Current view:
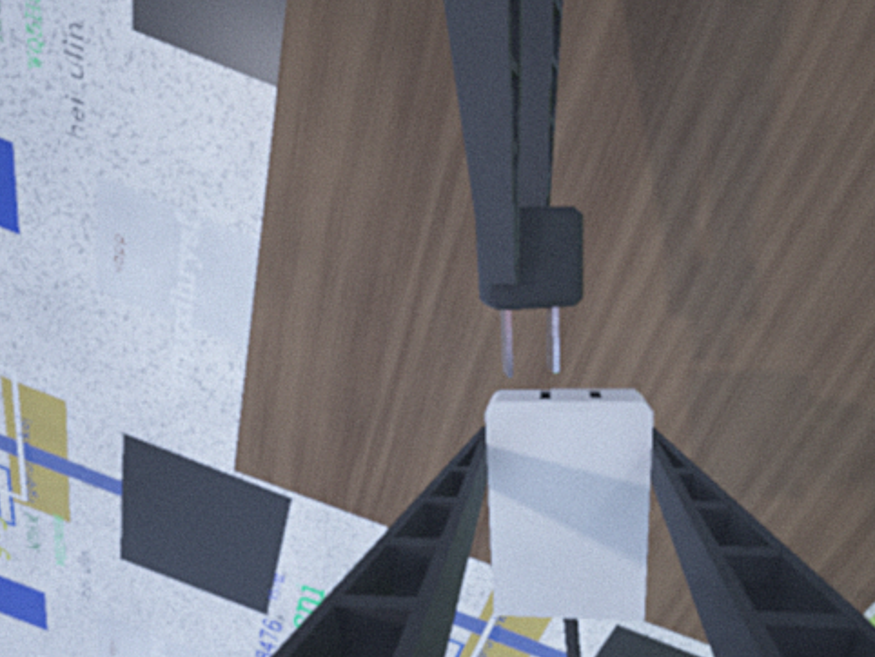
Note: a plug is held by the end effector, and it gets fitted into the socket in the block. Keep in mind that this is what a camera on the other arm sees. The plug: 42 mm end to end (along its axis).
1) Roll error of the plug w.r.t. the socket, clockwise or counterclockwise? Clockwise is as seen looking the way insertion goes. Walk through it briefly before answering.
Across its tip, its midline runs from [505, 375] to [555, 371]
Matched to the socket, that would run from [504, 373] to [556, 372]
So it's rolled about 17° counterclockwise
Final answer: Counterclockwise

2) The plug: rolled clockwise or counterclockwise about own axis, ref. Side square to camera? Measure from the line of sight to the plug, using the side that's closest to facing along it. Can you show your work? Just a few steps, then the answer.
Across its tip, its midline runs from [505, 375] to [555, 371]
Square to the camera, that would run from [504, 373] to [556, 372]
So it's rolled about 15° counterclockwise
Final answer: Counterclockwise

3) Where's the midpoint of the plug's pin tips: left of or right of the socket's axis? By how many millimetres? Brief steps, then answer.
Tip at [530, 373], socket at [570, 394]
Gap along the axis ≈ 4.0 mm
Pushed straight in, it lands at [530, 387]
Its miss has a component of 39.2 px left
Scale that way ≈ 3.78 px/mm
Offset = 39.2 / 3.78 = 10.4 mm
Final answer: Left, 10.4 mm

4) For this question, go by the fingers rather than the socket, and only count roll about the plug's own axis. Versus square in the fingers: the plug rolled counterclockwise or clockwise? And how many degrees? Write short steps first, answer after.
Across its tip, its midline runs from [505, 375] to [555, 371]
Square in the fingers, that would run from [505, 372] to [556, 373]
So it's rolled about 28° counterclockwise
Final answer: Counterclockwise, 28°

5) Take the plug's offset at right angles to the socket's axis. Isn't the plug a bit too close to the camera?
No

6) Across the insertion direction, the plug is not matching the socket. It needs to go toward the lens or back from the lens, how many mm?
Toward the lens, 8.0 mm.

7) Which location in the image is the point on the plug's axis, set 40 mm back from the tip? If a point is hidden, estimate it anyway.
[526, 219]

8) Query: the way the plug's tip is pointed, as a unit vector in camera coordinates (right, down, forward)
[0.04, 0.97, 0.24]

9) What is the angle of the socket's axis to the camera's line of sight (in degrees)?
75°

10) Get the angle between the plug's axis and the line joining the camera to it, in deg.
77°

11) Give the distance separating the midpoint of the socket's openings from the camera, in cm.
12.6 cm

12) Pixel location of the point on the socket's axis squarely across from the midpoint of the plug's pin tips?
[570, 379]
